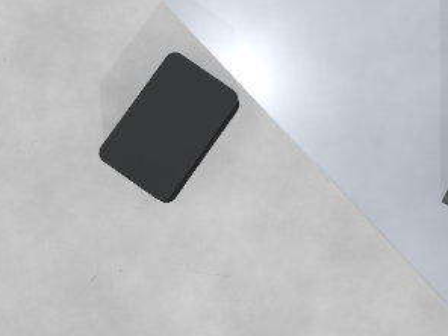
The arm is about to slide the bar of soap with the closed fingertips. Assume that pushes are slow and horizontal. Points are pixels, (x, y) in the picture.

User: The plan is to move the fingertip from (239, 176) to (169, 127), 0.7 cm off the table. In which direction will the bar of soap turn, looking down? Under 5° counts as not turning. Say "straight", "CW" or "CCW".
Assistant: straight
